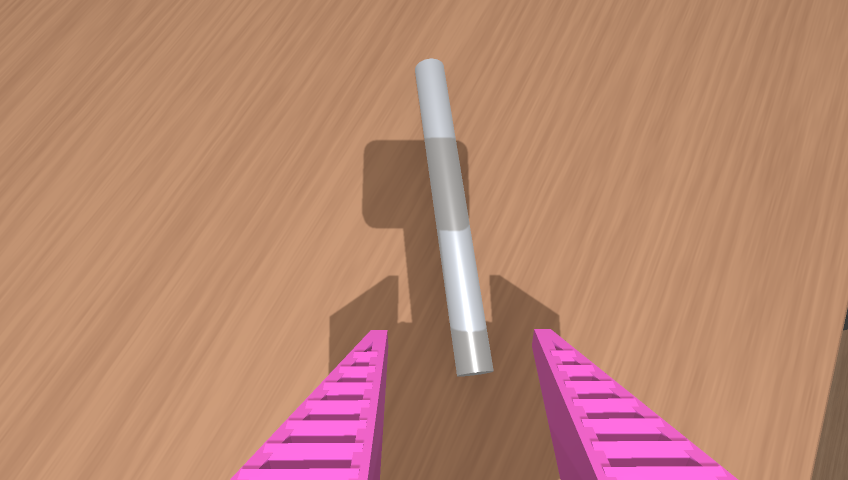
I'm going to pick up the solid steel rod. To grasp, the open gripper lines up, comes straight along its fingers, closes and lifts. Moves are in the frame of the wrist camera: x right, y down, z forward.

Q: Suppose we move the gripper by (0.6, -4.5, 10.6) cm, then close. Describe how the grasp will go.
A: It's held firmly, and lifts cleanly.

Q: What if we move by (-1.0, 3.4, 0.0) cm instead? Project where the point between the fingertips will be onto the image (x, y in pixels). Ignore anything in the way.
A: (424, 460)

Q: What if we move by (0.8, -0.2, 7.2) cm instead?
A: (465, 299)

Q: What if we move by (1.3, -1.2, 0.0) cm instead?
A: (508, 292)

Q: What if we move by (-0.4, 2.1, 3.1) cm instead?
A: (442, 381)
